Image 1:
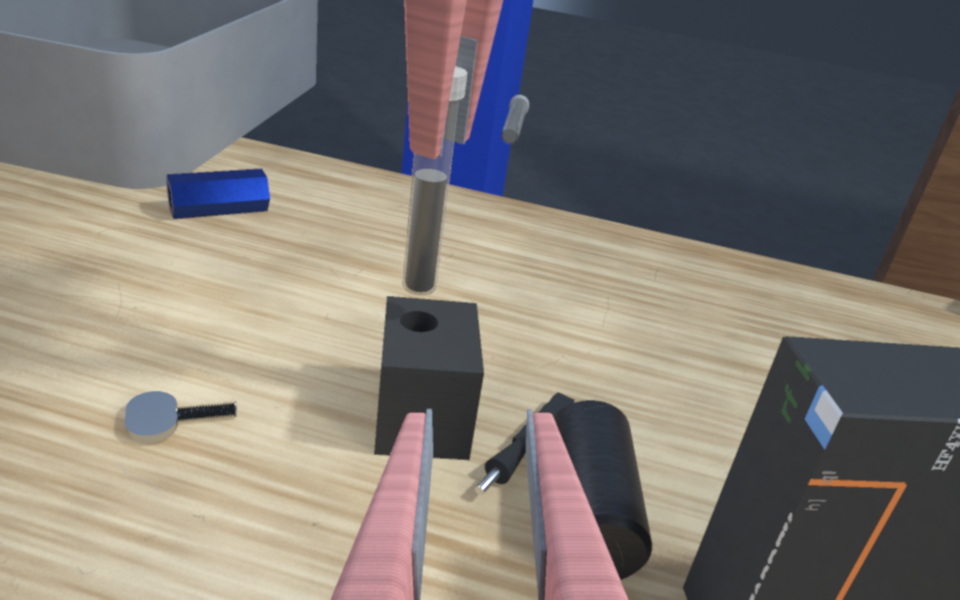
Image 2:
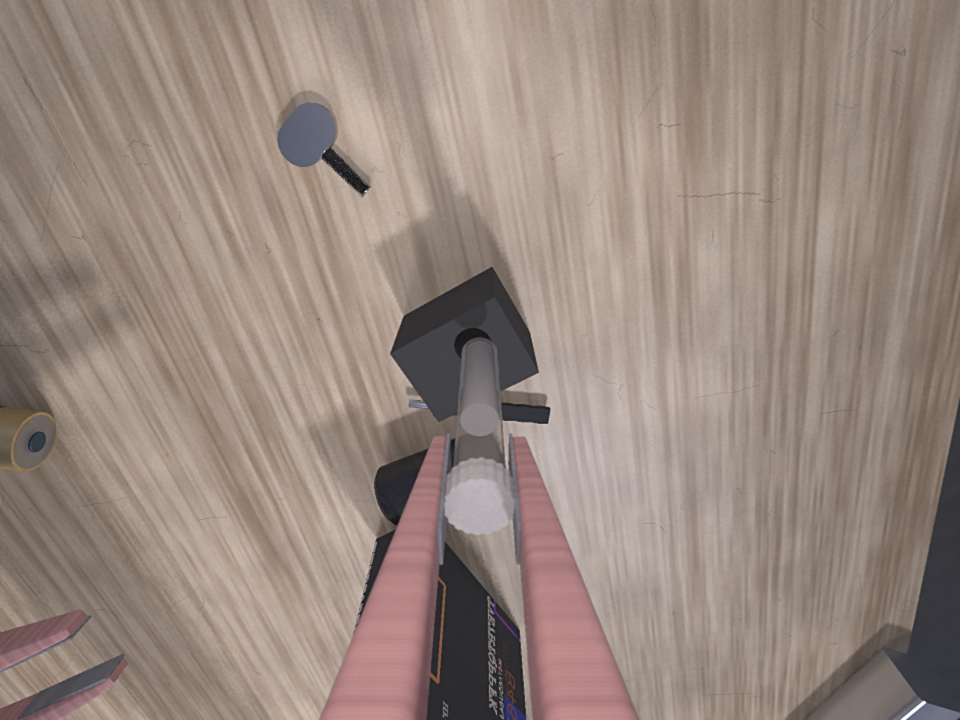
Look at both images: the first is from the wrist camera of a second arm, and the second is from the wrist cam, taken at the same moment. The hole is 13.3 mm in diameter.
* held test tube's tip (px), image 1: [419, 287]
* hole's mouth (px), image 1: [419, 321]
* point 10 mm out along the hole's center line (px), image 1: [421, 296]
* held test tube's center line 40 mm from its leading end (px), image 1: [430, 178]
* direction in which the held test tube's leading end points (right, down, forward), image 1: [-0.13, 0.85, 0.52]
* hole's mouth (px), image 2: [473, 345]
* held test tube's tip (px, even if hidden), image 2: [479, 352]
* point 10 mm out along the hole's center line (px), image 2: [472, 357]
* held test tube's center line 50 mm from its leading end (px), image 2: [479, 439]
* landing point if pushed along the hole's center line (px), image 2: [479, 338]
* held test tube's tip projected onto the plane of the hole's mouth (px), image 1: [416, 315]
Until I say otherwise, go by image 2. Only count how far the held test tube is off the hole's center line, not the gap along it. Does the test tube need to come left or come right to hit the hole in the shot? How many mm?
Left, 2.3 mm
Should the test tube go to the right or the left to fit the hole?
It should go to the left.
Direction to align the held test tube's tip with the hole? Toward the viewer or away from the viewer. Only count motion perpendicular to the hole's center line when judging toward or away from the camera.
away
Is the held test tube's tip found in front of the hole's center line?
yes
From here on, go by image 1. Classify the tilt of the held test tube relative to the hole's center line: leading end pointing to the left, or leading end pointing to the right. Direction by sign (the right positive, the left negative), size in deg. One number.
0.0
